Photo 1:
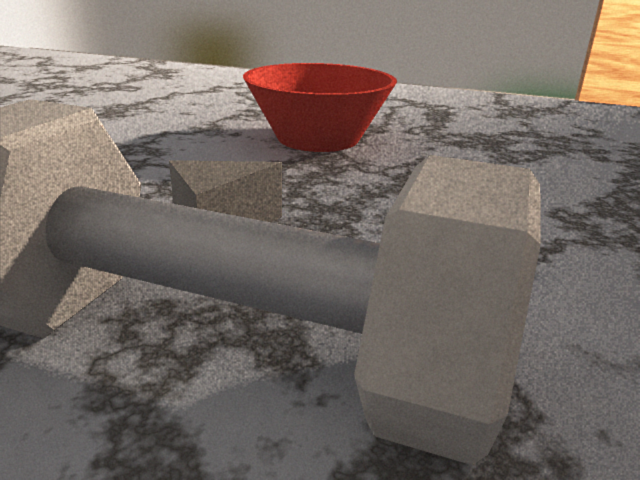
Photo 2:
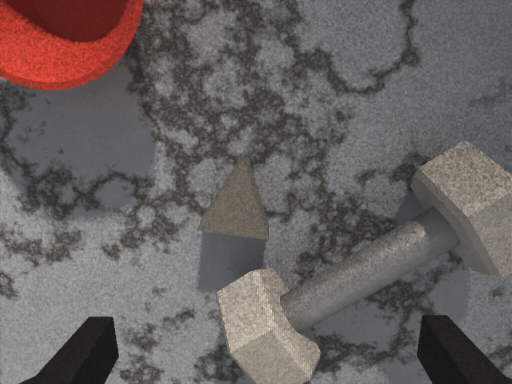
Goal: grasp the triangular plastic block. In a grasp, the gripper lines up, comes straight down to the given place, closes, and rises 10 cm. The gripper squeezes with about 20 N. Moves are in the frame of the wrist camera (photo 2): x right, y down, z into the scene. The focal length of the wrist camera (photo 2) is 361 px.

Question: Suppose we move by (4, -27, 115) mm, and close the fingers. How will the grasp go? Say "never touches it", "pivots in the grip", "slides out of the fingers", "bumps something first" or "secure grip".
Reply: secure grip

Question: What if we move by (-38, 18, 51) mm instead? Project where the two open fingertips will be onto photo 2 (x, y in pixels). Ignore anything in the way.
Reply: (70, 330) and (263, 330)

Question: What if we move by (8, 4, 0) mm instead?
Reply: (148, 352) and (451, 351)

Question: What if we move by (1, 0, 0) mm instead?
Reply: (120, 337) and (423, 337)

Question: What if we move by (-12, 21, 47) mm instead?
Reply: (131, 344) and (331, 343)

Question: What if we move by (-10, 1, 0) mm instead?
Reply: (76, 339) and (378, 338)
